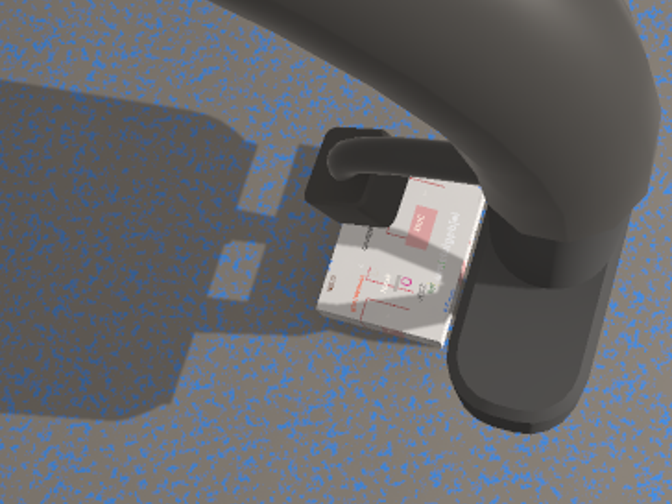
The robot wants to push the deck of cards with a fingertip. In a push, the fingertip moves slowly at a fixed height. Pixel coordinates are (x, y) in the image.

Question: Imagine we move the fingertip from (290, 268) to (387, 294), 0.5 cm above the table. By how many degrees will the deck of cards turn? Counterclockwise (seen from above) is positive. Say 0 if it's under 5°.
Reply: 32
